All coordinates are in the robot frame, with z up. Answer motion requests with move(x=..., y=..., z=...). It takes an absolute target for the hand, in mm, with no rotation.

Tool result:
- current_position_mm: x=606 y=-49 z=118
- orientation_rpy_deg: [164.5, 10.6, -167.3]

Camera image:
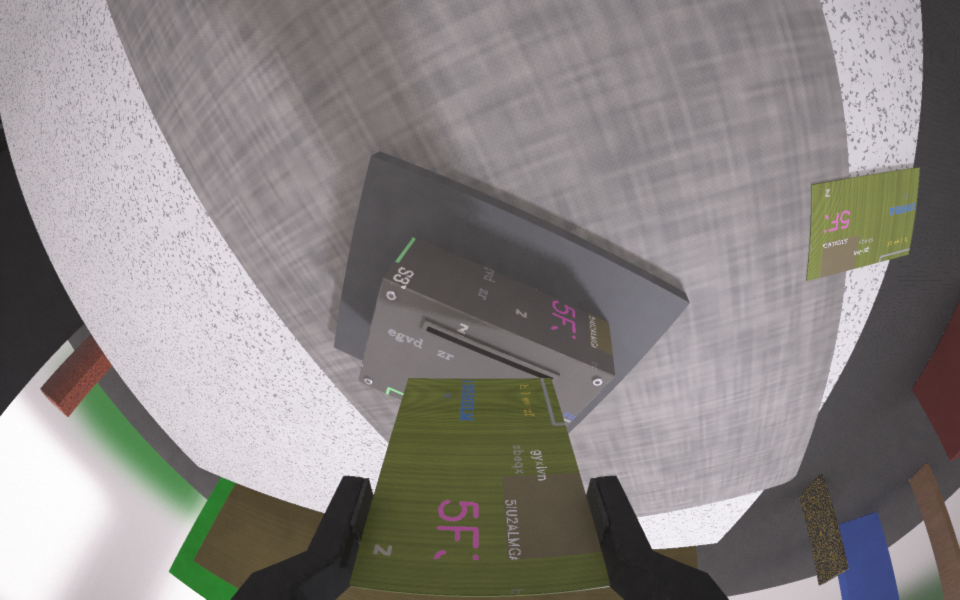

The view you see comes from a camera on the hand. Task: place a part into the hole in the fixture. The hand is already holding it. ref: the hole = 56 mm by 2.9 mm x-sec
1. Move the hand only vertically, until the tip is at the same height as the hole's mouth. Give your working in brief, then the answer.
Now at x=606 y=-49 z=118
Move by x=0 y=0 z=-15
x: 606 + 0 = 606
y: -49 + 0 = -49
z: 118 - 15 = 103
Final answer: move(x=606, y=-49, z=103)
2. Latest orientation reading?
[164.5, 10.6, -167.3]
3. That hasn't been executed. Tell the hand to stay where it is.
move(x=606, y=-49, z=118)
